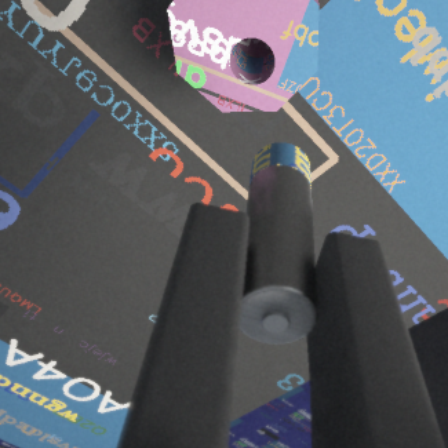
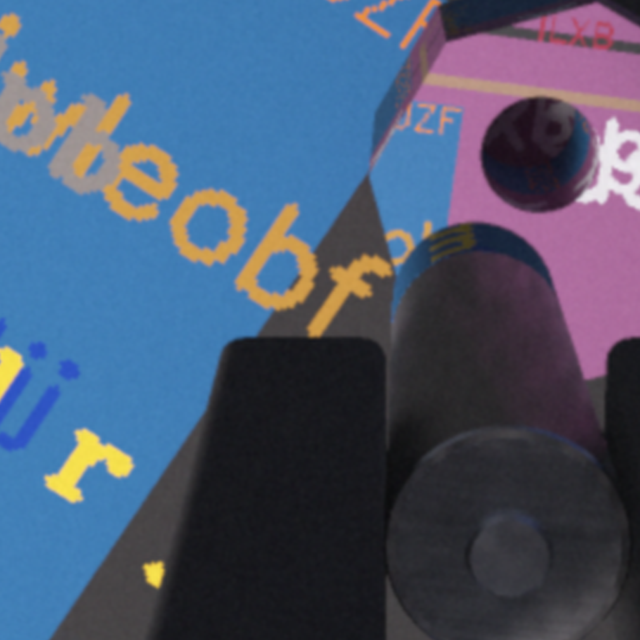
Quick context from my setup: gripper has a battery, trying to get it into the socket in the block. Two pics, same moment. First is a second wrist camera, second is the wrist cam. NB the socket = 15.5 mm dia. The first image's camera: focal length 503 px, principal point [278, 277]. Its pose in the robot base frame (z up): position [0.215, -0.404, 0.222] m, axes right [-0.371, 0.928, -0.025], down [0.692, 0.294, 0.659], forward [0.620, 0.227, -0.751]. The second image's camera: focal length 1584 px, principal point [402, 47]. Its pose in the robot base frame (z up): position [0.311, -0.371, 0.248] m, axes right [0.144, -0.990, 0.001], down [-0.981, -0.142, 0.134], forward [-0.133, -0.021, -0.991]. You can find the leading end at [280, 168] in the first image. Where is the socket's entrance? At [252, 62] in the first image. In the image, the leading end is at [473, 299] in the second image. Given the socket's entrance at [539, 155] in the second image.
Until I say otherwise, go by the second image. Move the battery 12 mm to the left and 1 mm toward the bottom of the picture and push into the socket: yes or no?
No. That move goes the wrong way. Shift the battery 12 mm to the right and 1 mm toward the bottom of the picture. Then push it straight in.
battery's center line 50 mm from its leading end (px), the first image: [275, 318]
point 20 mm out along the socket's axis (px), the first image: [248, 83]
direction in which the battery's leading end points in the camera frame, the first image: [0.02, -0.67, 0.74]
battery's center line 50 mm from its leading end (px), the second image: [508, 548]
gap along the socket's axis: 66 mm
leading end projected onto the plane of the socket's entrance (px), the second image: [450, 150]
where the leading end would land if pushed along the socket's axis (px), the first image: [285, 72]

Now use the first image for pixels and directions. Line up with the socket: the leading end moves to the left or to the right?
left
